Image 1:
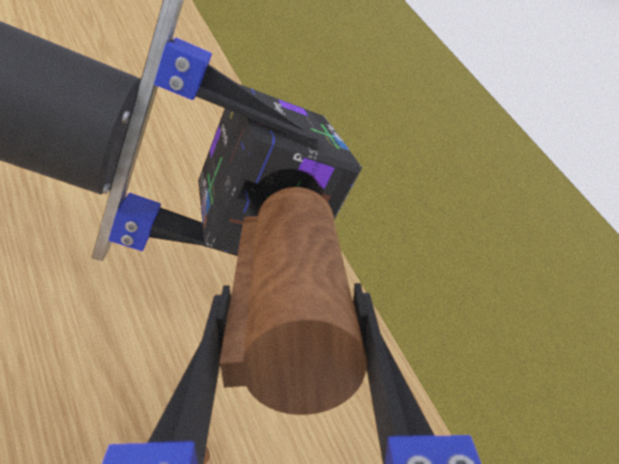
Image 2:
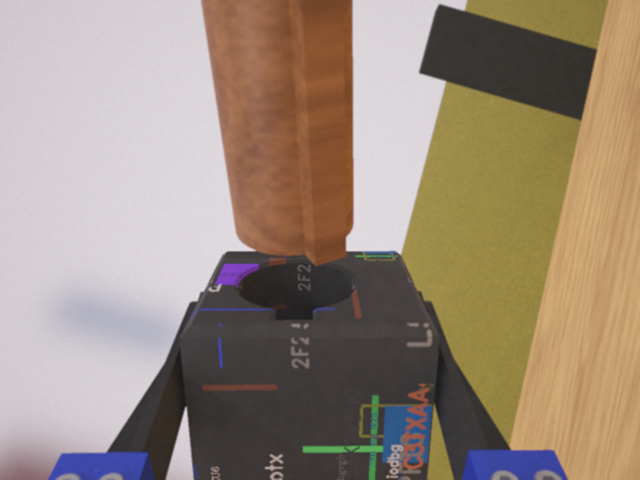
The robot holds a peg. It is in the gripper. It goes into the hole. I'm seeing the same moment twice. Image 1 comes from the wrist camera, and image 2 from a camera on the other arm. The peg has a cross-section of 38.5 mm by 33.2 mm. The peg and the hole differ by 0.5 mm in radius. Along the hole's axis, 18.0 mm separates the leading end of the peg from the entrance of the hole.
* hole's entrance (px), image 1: x=287, y=202
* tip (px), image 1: x=295, y=223
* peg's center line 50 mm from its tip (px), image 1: x=299, y=287
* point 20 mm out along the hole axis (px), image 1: x=296, y=226
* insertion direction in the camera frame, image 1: [-0.24, -0.54, 0.81]
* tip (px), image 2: x=294, y=222
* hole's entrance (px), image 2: x=296, y=281
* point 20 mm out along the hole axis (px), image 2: x=295, y=215
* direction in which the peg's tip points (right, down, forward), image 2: [0.04, 0.86, 0.52]
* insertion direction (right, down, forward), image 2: [0.00, 0.95, 0.31]
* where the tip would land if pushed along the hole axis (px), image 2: x=295, y=281
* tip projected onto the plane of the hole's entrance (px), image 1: x=287, y=202
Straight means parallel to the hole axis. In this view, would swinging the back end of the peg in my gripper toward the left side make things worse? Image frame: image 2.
Yes
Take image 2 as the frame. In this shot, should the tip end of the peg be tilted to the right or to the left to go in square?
It should be tilted to the left.
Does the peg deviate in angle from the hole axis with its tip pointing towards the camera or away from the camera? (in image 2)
away
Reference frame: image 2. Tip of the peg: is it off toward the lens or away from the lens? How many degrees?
Away from the lens, 13°
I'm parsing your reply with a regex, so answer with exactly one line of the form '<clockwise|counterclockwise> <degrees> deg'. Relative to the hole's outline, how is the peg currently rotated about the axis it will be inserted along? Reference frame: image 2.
counterclockwise 26 deg
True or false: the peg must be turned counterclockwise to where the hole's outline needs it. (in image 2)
False
